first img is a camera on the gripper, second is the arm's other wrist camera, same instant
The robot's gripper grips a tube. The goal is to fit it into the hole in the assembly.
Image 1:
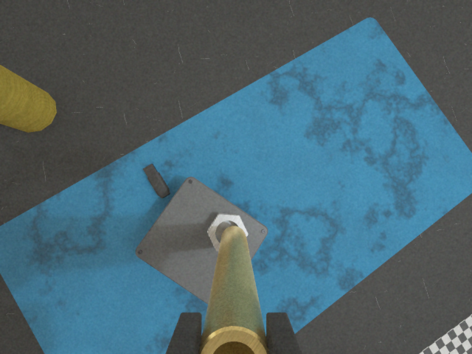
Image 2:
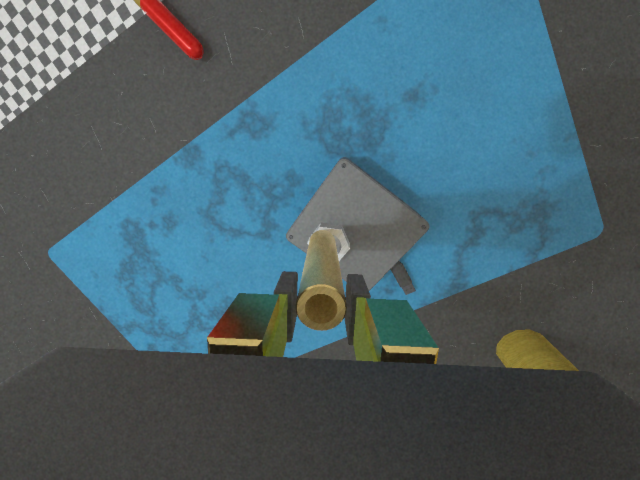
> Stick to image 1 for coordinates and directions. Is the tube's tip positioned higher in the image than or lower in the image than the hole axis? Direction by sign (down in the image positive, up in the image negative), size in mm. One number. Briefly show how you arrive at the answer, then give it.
Tip at (233, 238), hole at (227, 233)
Gap along the axis ≈ 3.0 mm
Pushed straight in, it lands at (233, 237)
Its miss has a component of 4.6 px down in the image
Scale that way ≈ 1.13 px/mm
Offset = 4.6 / 1.13 = 4.1 mm
Answer: 4.1
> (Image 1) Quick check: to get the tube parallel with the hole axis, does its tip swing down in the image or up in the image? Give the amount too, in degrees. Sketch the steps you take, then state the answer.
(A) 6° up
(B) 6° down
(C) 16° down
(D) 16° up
Tip at (233, 238)
50 mm back along its center line: (233, 265)
If it were straight, that would be at (240, 256)
The difference has a component of 9.0 px down in the image
At about 1.66 px/mm, that's 9.0 / 1.66 = 5.4 mm
Its back end leans asin(5.4 / 50) = 6° that way, so its tip points up in the image
Answer: B
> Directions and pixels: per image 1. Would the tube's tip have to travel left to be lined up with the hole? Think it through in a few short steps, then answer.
Tip at (233, 238), hole at (227, 233)
Gap along the axis ≈ 3.0 mm
Pushed straight in, it lands at (233, 237)
Its miss has a component of 5.7 px right
Scale that way ≈ 1.1 px/mm
Offset = 5.7 / 1.1 = 5.2 mm
Answer: yes
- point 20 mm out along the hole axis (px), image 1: (229, 238)
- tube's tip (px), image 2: (322, 242)
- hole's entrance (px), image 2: (328, 246)
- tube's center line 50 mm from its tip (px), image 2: (321, 261)
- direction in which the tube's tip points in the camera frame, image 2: [0.02, -0.24, 0.97]
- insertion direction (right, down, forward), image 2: [0.11, -0.34, 0.94]
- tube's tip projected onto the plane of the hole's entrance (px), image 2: (322, 241)
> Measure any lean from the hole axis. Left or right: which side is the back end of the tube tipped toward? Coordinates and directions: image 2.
Right
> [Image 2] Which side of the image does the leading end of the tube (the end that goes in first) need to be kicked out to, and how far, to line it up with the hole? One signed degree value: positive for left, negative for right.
-4°
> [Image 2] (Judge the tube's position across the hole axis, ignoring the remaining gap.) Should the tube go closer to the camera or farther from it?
Farther
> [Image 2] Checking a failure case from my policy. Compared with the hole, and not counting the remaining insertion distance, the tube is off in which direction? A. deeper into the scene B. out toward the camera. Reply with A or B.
B
